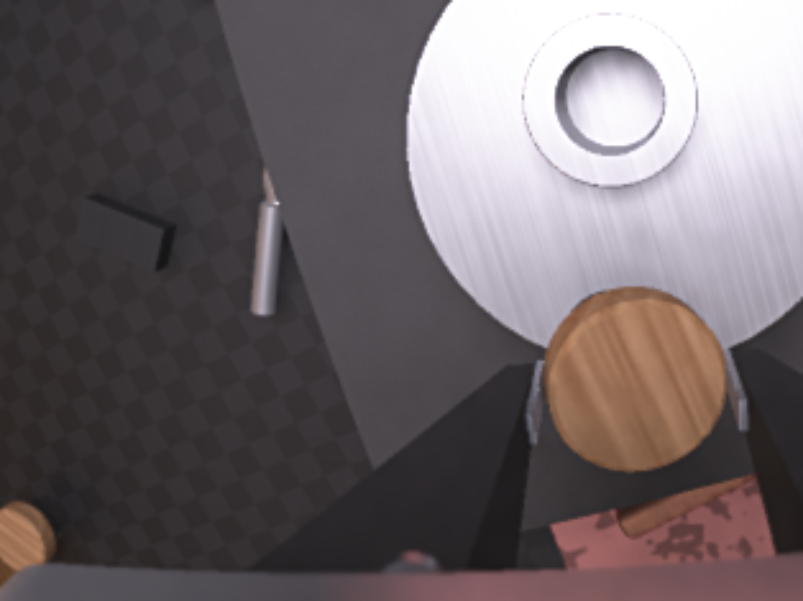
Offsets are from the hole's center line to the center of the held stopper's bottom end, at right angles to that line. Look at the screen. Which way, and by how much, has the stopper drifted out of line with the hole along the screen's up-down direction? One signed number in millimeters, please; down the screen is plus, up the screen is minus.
+38.7 mm
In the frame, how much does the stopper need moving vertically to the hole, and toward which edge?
38.7 mm, toward the top edge
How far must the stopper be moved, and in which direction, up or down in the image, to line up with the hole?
38.7 mm up
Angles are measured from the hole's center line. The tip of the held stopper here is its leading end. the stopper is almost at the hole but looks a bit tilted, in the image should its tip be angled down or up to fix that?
its tip should be angled down.
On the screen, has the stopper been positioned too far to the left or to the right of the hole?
It has been positioned too far to the right.
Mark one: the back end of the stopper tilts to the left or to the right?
right
